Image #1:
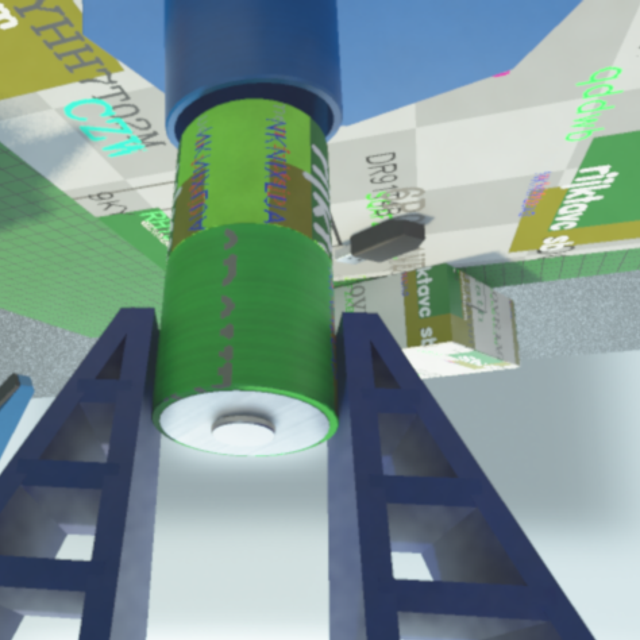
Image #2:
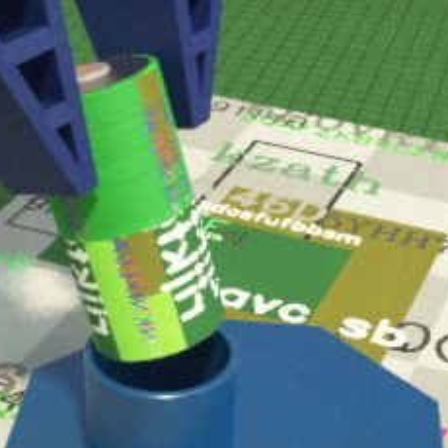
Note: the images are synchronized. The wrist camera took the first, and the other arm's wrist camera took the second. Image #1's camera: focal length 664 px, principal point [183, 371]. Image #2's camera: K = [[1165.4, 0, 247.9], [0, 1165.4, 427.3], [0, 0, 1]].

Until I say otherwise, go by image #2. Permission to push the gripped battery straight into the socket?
No. Tilt the gripped battery's back end 16° right and 9° toward the camera, pivoting on its tip. Then guide it straight in.
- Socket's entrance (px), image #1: [253, 129]
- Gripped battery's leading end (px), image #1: [251, 158]
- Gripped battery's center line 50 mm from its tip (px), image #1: [243, 426]
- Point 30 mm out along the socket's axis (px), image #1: [258, 296]
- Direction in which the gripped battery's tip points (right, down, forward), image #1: [0.07, -0.89, 0.45]
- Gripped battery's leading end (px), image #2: [161, 329]
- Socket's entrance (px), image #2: [161, 350]
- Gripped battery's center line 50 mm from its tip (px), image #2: [85, 77]
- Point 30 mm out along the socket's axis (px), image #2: [162, 215]
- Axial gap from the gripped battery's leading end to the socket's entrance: 5 mm
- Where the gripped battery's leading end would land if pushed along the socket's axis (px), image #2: [161, 351]
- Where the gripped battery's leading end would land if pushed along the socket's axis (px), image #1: [251, 130]
